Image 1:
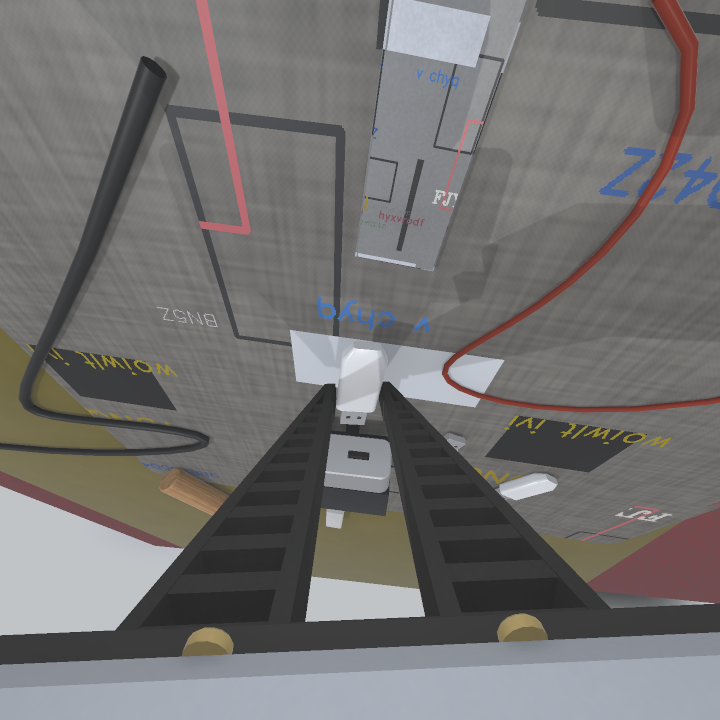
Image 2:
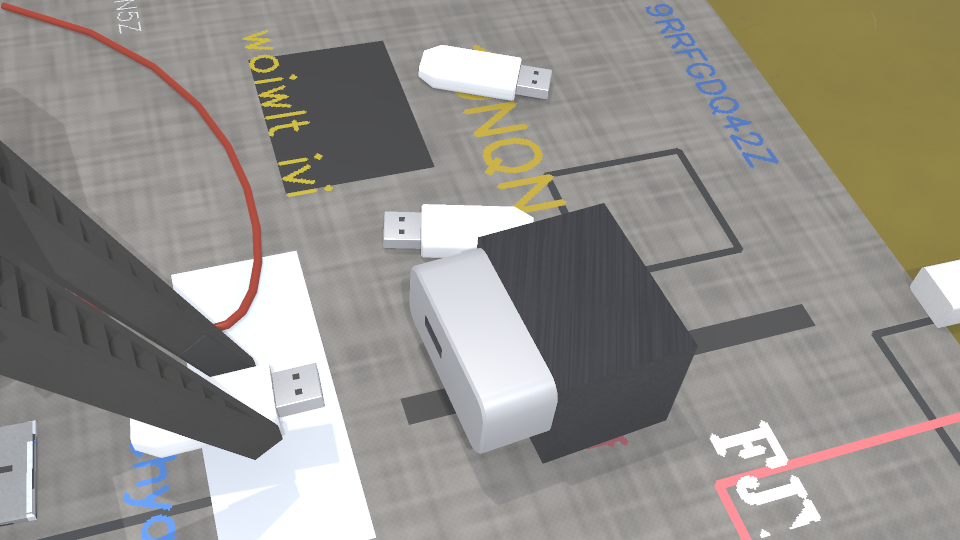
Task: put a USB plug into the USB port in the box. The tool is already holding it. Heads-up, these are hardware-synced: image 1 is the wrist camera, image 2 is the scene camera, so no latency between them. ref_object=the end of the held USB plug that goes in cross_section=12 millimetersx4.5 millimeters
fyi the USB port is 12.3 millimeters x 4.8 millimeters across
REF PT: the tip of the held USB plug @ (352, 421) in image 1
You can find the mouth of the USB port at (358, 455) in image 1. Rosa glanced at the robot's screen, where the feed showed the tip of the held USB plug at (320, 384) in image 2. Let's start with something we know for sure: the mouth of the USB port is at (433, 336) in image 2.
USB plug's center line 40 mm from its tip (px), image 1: (364, 361)
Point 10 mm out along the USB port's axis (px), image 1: (358, 446)
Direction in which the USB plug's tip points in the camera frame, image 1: [-0.14, 0.74, 0.66]
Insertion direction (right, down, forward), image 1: [0.01, 0.68, 0.73]
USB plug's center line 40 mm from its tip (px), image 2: (166, 421)
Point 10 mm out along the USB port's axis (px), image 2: (398, 347)
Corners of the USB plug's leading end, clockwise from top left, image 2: (315, 362), (318, 373), (325, 407), (322, 396)
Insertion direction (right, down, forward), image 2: [0.92, -0.26, 0.30]
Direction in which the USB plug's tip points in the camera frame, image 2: [0.97, -0.22, 0.14]
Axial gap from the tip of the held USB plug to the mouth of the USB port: 32.7 mm
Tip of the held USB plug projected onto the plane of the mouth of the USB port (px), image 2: (436, 348)
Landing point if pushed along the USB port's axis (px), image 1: (353, 451)

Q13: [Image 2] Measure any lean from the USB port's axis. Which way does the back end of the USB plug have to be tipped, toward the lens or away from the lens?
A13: Toward the lens

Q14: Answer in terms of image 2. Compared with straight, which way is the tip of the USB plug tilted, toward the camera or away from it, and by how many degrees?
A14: Toward the camera, 9.6°

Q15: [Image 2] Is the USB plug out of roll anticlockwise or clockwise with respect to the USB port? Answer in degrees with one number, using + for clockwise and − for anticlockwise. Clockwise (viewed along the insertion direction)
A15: -9.0

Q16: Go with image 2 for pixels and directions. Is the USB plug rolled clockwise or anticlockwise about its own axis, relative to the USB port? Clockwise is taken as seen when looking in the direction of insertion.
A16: Anticlockwise

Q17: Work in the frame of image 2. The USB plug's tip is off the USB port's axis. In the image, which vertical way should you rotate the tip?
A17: Up

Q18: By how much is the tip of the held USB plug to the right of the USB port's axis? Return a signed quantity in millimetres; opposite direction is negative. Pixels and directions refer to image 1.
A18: -2.6

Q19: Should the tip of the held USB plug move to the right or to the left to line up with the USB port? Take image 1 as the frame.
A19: Right
